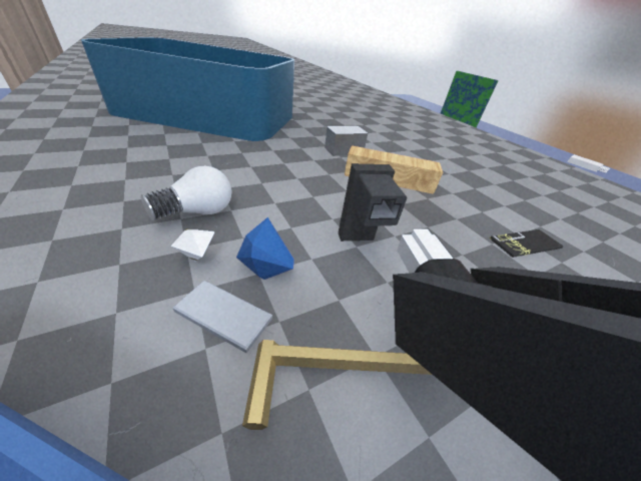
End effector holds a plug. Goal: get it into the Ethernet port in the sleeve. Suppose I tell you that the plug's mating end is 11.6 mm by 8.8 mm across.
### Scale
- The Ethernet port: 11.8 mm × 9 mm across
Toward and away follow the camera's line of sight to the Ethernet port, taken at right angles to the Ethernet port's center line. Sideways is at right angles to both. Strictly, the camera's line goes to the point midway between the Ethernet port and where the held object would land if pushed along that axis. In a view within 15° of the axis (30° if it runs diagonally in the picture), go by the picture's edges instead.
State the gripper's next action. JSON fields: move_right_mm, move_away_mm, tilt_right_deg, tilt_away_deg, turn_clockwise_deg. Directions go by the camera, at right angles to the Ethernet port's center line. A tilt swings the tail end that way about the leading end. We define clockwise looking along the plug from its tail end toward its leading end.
{"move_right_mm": -3.0, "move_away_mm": 3.6, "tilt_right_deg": 1, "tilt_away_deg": 4, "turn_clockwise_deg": 1}

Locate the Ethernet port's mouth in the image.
(385, 211)

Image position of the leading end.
(415, 242)

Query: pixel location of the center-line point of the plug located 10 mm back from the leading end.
(428, 262)

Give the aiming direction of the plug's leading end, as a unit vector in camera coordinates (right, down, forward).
[-0.12, -0.61, 0.78]

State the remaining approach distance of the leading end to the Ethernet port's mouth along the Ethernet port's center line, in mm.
26 mm

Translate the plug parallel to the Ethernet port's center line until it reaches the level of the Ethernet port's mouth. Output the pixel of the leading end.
(387, 202)

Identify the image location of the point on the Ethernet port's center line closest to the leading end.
(410, 252)
